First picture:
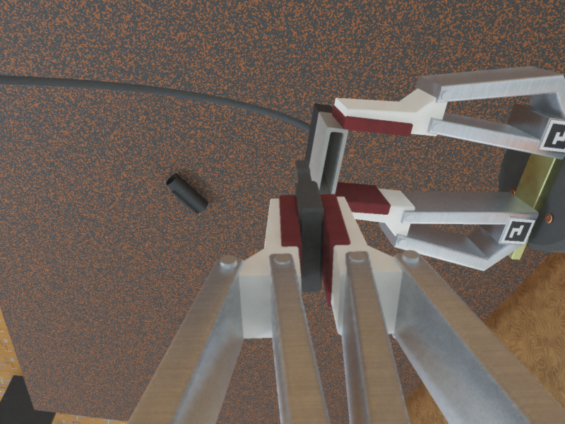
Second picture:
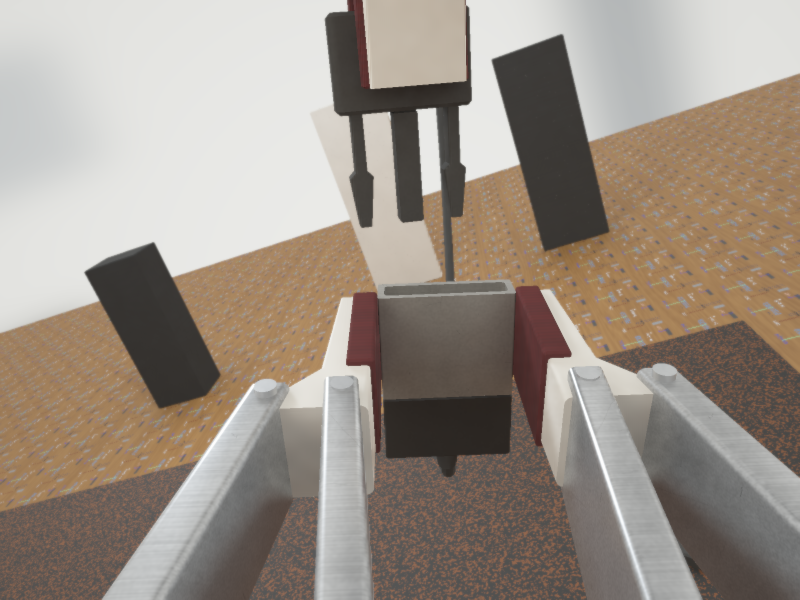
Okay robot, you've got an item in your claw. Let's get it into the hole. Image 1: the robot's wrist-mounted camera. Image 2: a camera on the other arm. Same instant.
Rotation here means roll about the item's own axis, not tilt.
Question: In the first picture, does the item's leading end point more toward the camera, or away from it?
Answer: away

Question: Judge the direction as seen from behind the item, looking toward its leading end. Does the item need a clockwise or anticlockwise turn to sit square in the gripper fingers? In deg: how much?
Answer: 0°
